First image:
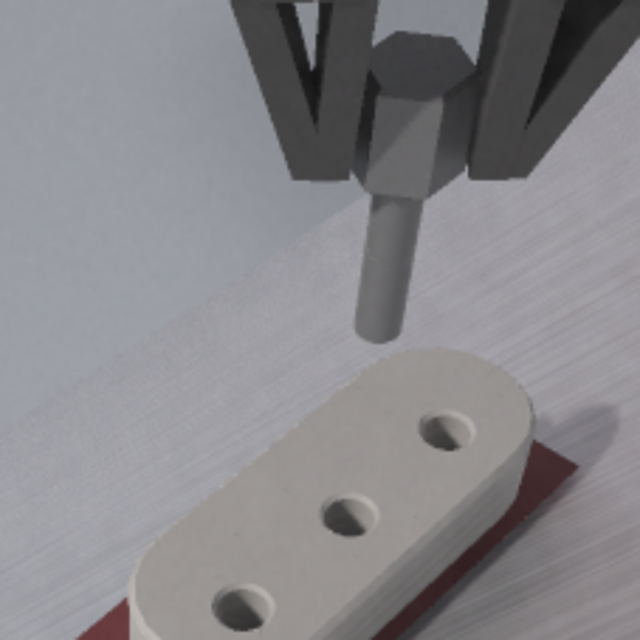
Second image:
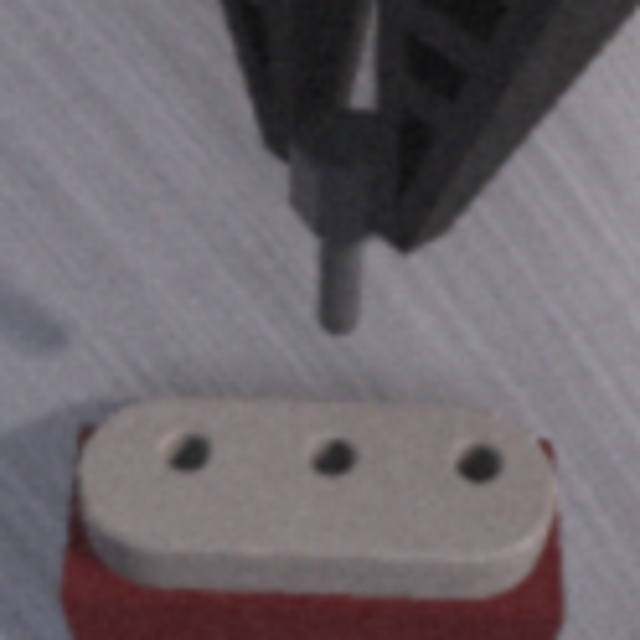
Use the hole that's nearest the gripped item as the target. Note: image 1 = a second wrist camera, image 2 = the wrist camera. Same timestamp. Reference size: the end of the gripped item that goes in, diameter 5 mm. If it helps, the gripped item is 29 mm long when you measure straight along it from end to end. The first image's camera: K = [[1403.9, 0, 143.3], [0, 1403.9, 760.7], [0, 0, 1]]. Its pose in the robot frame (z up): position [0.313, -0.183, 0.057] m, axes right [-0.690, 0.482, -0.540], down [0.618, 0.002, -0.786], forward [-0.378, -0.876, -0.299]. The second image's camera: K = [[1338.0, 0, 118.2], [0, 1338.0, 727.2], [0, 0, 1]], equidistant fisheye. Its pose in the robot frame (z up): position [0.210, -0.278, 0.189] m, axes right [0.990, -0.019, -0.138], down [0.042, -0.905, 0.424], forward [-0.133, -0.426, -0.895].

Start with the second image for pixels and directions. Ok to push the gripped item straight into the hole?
Yes. It's lined up and straight, so push it straight in.
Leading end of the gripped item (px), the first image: (377, 331)
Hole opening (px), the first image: (349, 514)
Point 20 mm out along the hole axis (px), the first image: (369, 388)
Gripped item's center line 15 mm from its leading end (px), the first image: (396, 206)
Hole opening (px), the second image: (331, 454)
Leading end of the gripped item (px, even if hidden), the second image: (338, 322)
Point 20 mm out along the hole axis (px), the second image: (336, 362)
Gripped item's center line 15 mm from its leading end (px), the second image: (342, 234)
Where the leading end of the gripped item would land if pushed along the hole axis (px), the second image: (332, 454)
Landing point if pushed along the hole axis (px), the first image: (348, 514)
